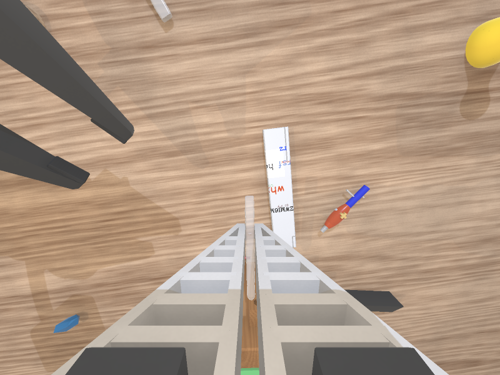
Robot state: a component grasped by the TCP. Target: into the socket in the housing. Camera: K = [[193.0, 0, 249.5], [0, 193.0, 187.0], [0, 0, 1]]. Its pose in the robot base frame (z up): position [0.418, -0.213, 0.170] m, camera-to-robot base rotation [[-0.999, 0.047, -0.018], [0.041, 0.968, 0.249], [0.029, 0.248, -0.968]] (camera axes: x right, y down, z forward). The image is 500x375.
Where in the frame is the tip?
(251, 298)
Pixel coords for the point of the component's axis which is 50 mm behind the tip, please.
(249, 226)
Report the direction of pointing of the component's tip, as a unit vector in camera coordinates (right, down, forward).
[0.02, 0.96, 0.28]
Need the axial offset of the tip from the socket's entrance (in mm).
4.7 mm
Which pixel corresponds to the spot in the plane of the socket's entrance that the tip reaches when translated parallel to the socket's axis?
(251, 304)
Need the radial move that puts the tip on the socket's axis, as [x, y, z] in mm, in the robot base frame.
[-4.5, 0.2, -1.6]
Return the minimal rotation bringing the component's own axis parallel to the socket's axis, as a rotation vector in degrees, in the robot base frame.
[2, 0, -1]
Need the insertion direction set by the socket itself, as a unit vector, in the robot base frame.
[0.04, 1.00, 0.00]
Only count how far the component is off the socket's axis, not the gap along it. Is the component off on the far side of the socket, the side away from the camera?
No
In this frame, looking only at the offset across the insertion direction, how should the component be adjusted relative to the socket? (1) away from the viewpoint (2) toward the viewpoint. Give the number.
1
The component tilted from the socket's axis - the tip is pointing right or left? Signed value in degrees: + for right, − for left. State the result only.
1
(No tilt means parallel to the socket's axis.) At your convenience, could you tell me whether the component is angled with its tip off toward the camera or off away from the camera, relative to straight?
Away
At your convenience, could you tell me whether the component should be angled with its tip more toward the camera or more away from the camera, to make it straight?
Toward
